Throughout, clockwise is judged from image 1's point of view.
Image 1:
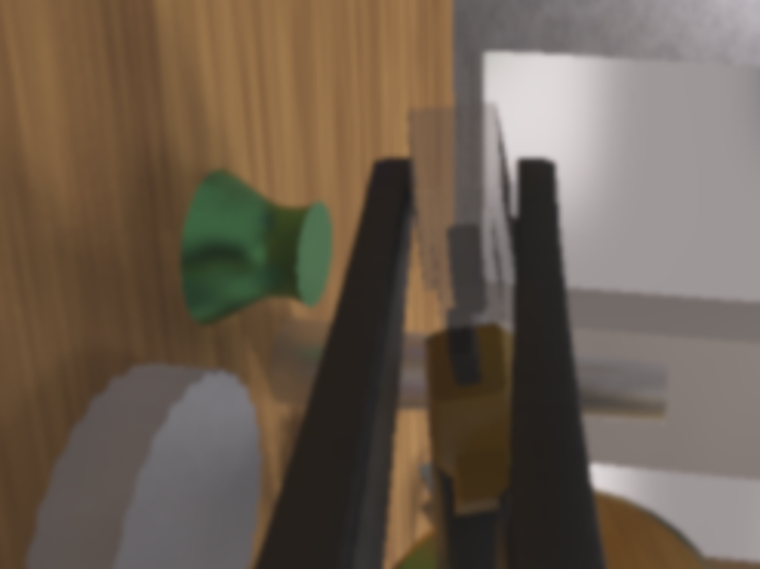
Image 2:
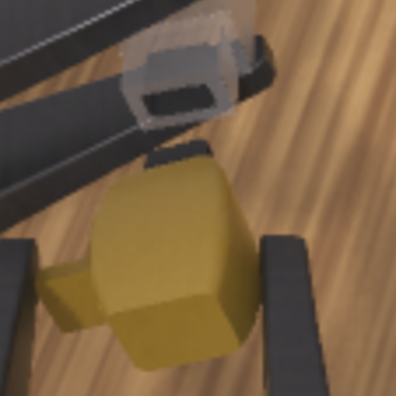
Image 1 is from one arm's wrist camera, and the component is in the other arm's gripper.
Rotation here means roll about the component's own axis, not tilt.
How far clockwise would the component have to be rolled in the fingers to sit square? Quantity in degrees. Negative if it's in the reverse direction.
-17.7
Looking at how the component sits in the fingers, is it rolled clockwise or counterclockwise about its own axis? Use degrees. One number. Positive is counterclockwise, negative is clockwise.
-17.7
